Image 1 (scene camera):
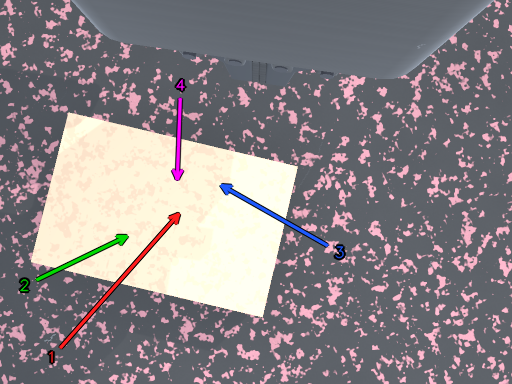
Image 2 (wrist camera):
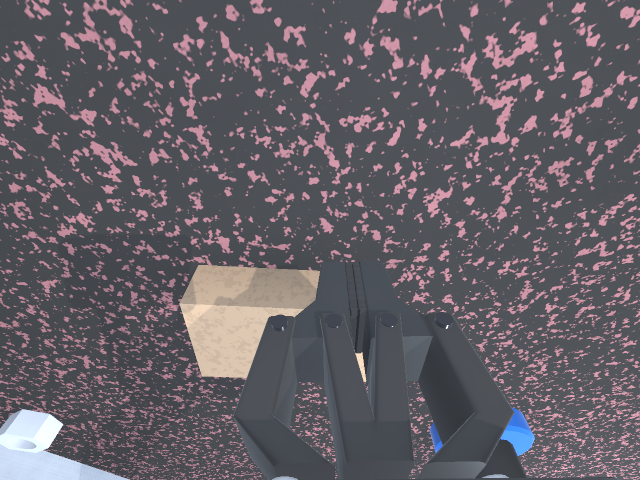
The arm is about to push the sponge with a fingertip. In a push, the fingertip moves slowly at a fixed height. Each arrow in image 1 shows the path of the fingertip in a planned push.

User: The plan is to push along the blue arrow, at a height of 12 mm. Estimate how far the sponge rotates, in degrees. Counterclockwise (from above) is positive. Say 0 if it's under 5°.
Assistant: 14
